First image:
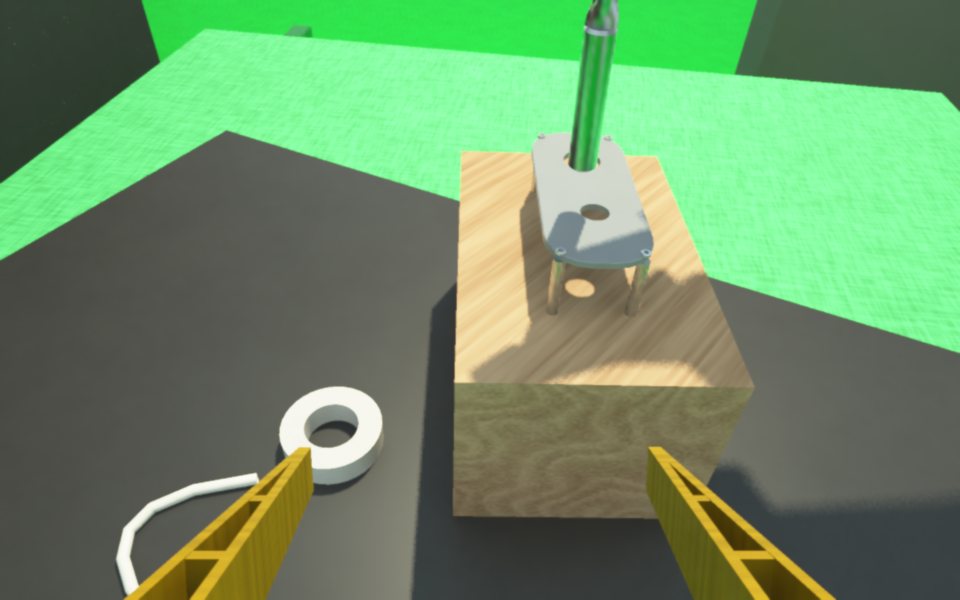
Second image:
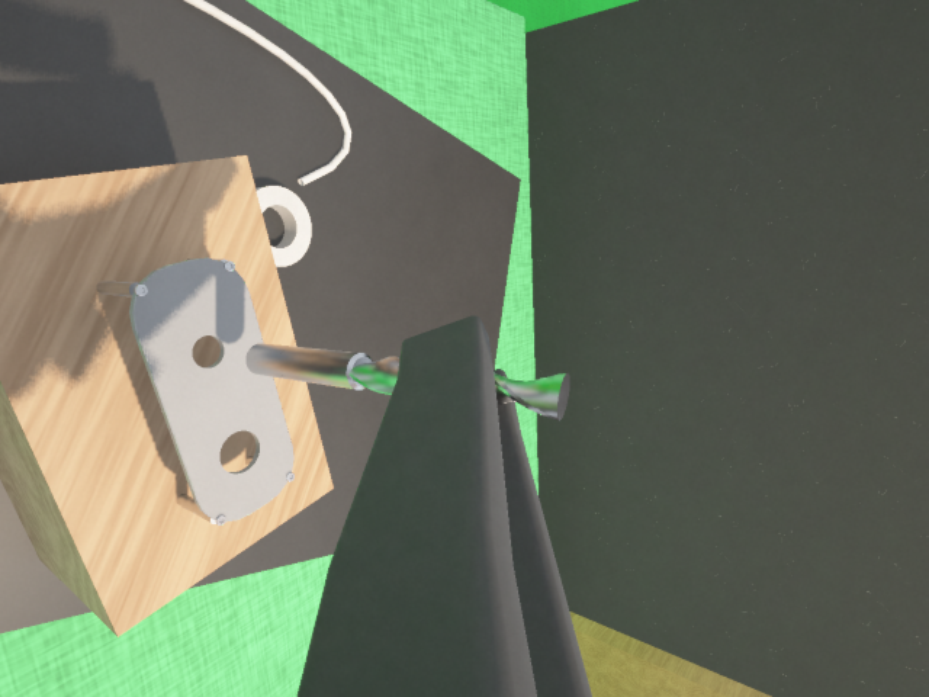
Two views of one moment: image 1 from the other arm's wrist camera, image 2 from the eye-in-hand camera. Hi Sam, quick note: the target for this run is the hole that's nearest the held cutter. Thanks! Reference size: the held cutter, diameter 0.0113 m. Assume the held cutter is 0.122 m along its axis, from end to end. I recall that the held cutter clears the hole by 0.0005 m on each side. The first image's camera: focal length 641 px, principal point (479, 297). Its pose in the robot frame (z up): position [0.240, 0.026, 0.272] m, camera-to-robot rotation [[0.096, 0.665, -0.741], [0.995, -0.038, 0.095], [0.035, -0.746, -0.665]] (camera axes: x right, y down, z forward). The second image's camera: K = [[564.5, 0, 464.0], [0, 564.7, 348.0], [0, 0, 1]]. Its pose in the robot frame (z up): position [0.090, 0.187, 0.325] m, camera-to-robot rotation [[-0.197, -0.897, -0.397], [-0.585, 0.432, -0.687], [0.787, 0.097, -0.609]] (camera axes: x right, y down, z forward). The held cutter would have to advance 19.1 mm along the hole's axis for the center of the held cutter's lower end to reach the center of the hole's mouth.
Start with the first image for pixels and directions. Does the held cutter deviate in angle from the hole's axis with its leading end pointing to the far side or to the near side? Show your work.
If it were straight, the held cutter would be seen about 61° from end-on
It's seen about 59° from end-on
Its tail end leans 61 - 59 = 2° to the near side, so its leading end points to the far side
=> far side

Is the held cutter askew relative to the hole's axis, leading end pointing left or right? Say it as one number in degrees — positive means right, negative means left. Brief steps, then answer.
Leading end at (581, 166)
50 mm back along its center line: (599, 40)
If it were straight, that would be at (602, 38)
The difference has a component of 2.9 px left
At about 2.93 px/mm, that's 2.9 / 2.93 = 1.0 mm
Its tail end leans asin(1.0 / 50) = 1° that way, so its leading end points right
=> +1
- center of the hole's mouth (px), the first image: (594, 212)
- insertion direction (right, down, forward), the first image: [-0.03, 0.75, 0.67]
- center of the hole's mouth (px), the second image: (208, 351)
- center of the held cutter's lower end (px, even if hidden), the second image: (258, 358)
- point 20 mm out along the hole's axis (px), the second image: (238, 357)
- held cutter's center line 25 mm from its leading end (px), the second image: (301, 364)
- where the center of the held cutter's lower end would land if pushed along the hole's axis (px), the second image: (229, 353)
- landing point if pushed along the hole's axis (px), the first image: (575, 206)

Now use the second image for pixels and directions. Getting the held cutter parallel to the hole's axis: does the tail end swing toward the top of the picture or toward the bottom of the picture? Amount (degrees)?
down, 2°
